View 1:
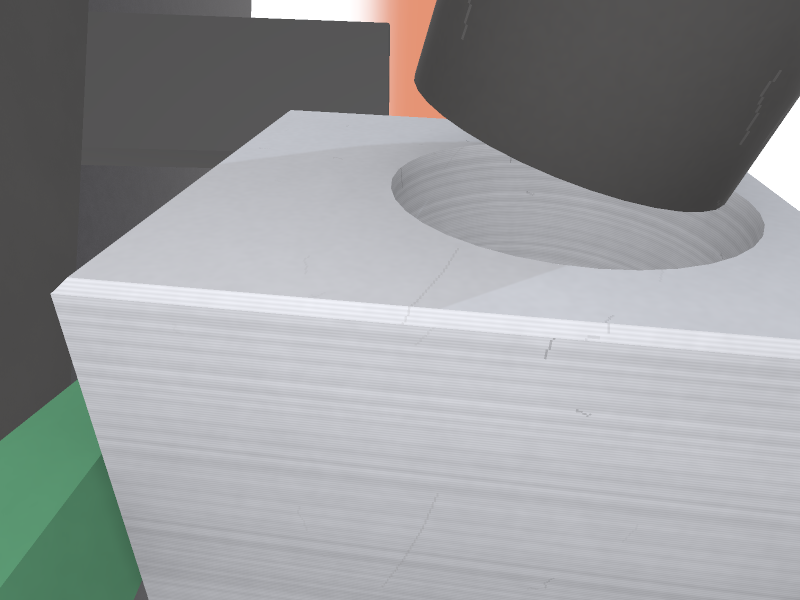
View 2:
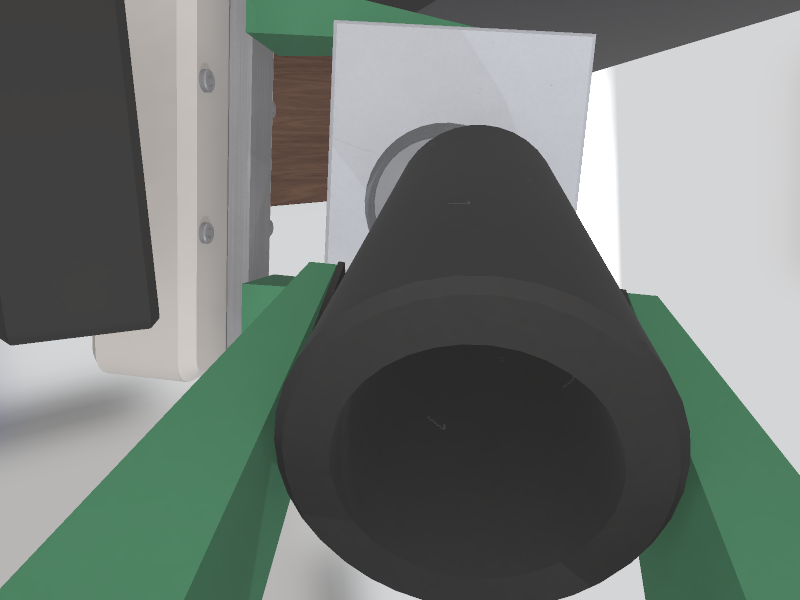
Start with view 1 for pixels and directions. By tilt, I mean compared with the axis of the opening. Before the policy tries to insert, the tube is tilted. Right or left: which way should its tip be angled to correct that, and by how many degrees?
Right, 16 degrees

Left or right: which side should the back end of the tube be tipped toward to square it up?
Left

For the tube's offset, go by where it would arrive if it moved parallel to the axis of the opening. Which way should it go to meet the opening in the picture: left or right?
Right

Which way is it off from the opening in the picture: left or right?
Left

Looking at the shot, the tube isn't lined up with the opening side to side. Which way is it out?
Left

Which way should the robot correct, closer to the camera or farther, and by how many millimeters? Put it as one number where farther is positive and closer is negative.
-6 mm

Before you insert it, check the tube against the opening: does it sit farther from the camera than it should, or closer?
Farther
